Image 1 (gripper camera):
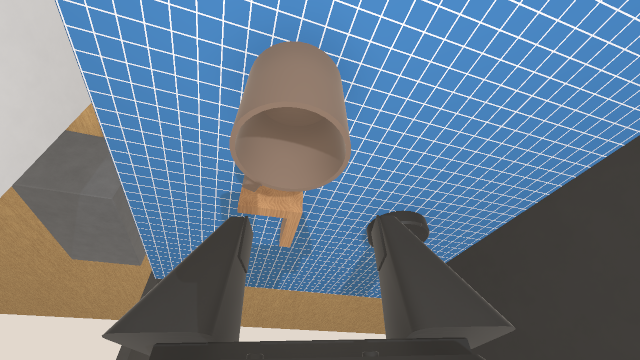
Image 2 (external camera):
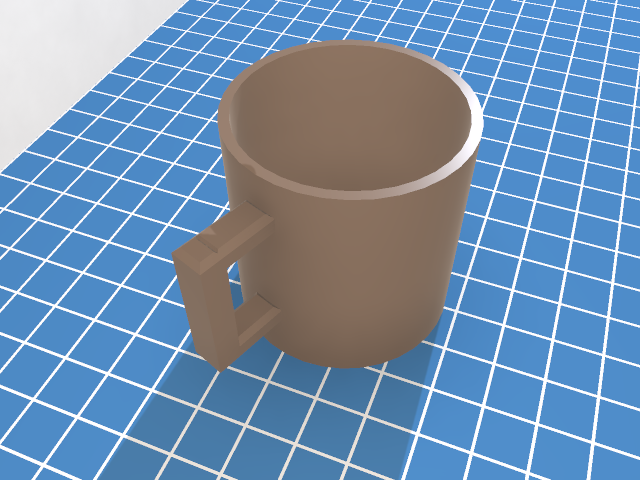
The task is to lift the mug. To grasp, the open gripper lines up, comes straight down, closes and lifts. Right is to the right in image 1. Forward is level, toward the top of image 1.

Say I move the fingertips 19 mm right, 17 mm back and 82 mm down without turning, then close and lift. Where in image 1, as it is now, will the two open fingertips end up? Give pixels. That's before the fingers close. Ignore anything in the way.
(298, 138) and (378, 138)

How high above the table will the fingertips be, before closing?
66 mm

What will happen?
It's held firmly, and lifts cleanly.
